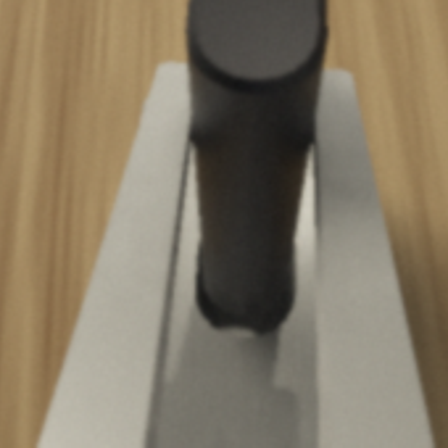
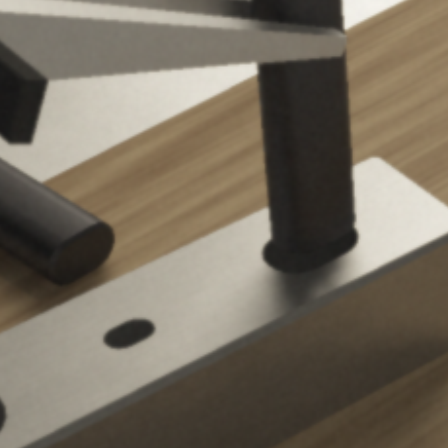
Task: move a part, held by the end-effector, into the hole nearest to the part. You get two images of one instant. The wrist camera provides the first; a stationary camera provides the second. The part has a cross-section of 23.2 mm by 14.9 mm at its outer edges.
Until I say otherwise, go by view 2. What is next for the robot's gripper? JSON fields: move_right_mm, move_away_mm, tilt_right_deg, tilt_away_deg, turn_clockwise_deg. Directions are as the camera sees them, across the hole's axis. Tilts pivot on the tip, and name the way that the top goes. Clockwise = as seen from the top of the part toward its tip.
{"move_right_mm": -1.1, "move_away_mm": -0.7, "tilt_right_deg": 0, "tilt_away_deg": 0, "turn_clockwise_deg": 0}
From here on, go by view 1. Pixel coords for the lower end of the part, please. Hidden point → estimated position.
(246, 258)
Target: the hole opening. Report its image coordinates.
(246, 270)
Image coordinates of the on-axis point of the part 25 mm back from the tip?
(248, 210)
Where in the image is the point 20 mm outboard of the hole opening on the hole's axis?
(247, 234)
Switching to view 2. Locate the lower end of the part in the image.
(313, 232)
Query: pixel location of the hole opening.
(310, 244)
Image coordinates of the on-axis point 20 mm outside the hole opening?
(306, 180)
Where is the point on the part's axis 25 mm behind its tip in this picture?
(308, 151)
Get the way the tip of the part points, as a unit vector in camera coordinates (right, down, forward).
[0.01, 0.85, 0.53]
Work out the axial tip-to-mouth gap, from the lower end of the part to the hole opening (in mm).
3.4
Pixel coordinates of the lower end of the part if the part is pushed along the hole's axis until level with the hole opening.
(314, 242)
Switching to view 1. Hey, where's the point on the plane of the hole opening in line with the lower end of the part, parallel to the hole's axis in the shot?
(246, 264)
